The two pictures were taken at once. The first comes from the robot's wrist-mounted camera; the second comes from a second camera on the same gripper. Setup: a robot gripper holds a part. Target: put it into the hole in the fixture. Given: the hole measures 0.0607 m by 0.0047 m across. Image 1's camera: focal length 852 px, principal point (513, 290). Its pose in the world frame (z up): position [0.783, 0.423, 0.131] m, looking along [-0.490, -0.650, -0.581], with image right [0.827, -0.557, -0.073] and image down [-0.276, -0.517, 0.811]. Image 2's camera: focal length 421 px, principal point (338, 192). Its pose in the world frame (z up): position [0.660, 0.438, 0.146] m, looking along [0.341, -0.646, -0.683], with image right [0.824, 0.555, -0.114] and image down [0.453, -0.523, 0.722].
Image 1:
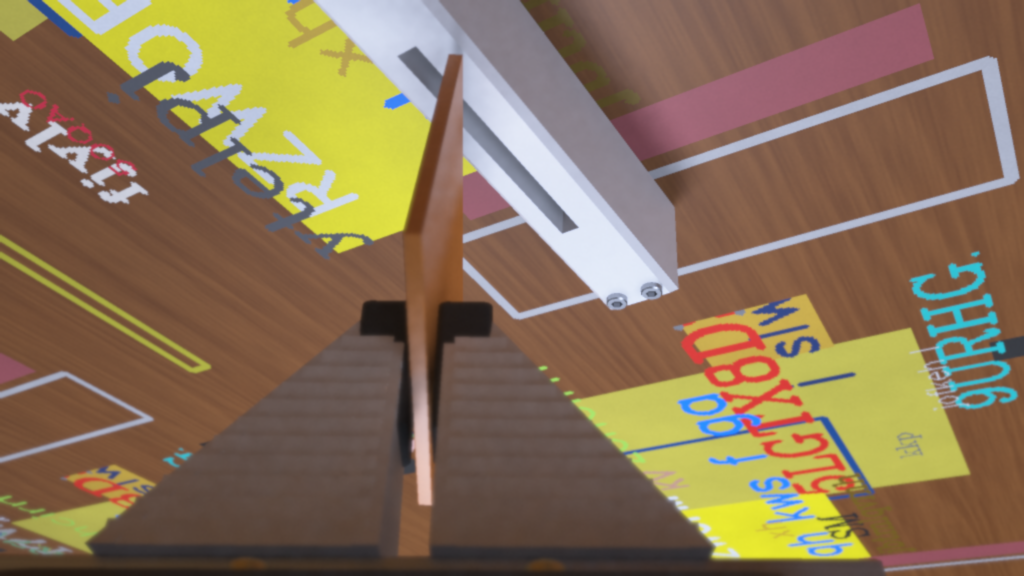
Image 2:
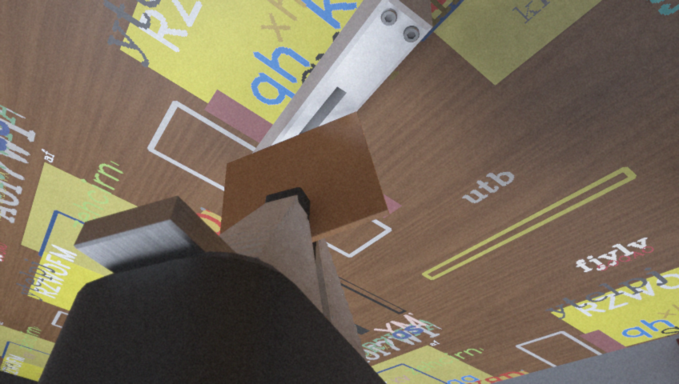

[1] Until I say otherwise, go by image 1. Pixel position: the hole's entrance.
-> (497, 150)

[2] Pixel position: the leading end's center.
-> (456, 188)

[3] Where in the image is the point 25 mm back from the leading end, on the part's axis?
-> (443, 262)

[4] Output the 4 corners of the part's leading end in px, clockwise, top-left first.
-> (448, 53), (462, 54), (463, 298), (451, 297)

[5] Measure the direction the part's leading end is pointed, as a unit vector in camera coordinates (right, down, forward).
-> [0.05, -0.63, 0.77]

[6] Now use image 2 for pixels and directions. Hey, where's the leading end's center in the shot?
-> (291, 140)

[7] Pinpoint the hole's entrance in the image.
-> (303, 136)

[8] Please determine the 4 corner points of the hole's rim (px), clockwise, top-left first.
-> (337, 86), (346, 92), (276, 176), (268, 171)

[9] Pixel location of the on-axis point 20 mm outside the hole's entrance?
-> (295, 166)

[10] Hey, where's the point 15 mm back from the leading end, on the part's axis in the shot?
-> (293, 162)

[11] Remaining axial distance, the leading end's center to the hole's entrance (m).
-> 0.0114 m

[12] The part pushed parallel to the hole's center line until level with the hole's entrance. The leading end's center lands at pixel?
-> (296, 123)

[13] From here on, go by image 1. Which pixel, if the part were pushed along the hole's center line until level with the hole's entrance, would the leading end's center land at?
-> (462, 149)

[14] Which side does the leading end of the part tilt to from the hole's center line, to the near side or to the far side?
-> far side

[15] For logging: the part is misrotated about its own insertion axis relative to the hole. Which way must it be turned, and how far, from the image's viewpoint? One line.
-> counterclockwise 35 degrees

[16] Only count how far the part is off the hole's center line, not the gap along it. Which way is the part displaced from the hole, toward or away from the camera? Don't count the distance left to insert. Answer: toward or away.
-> away

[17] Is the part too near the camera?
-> No

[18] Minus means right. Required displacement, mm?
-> -7.3 mm

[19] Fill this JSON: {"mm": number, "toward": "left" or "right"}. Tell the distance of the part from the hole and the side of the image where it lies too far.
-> {"mm": 7.3, "toward": "left"}

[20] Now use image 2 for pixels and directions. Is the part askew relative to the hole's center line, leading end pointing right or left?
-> left

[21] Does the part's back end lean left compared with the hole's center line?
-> no
